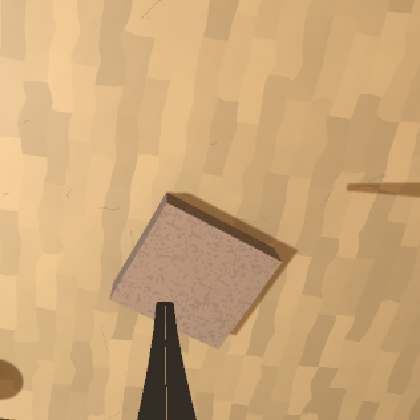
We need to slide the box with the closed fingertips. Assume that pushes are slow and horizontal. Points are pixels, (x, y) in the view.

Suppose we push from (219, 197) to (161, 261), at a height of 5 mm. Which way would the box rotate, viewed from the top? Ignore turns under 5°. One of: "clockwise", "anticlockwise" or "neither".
anticlockwise
